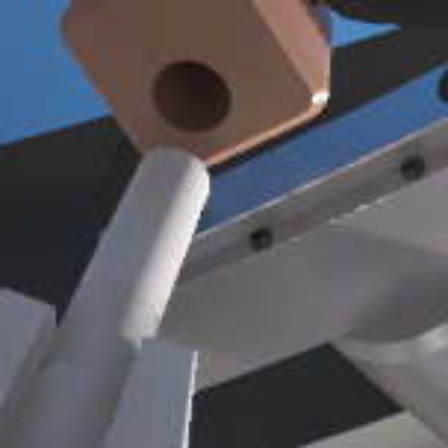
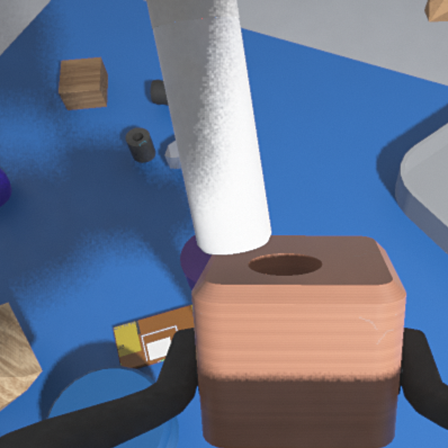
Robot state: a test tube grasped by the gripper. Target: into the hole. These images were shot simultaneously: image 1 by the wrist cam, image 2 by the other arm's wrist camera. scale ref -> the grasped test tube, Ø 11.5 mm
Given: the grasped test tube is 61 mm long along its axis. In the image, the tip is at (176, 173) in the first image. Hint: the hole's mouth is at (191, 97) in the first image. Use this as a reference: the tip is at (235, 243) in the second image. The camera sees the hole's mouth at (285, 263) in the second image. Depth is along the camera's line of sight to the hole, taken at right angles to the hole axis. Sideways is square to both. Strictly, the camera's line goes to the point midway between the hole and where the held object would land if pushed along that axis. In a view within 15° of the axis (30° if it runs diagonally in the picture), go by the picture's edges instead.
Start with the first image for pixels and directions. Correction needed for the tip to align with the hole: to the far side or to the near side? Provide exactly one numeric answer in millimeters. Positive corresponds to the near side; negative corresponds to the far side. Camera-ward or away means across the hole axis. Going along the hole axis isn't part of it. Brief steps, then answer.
The first image: tip at (176, 173), hole at (191, 97)
The second image: tip at (235, 243), hole at (285, 263)
Let g be the gap along the axis, d the offset away from the first image's camera, and s the offset to the right in the first image
s ≈ 1.8 mm
In the first image it looks 12.4 mm out along the axis: 0.5 g + 0.86 d - 0.01 s = 12.4
In the second image it looks 3.2 mm out along the axis: 0.95 g - 0.18 d - 0.24 s = 3.2
Solving: g = 5.9 mm, d = 11.0 mm
=> 11.0
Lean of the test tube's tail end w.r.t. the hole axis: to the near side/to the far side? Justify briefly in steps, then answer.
If it were straight, the test tube would be seen about 35° from end-on
It's seen about 42° from end-on
Its tail end leans 42 - 35 = 7° to the far side, so its tip points to the near side
=> far side
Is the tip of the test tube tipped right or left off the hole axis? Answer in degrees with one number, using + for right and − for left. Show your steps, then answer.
Tip at (176, 173)
50 mm back along its center line: (71, 421)
If it were straight, that would be at (105, 406)
The difference has a component of 28.8 px left
At about 8.9 px/mm, that's 28.8 / 8.9 = 3.2 mm
Its tail end leans asin(3.2 / 50) = 4° that way, so its tip points right
=> 4
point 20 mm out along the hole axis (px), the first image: (166, 164)
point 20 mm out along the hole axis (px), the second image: (284, 144)
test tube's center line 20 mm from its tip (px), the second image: (211, 107)
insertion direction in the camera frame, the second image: [0.00, 0.93, 0.37]
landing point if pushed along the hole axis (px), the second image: (237, 279)
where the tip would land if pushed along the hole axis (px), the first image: (182, 154)
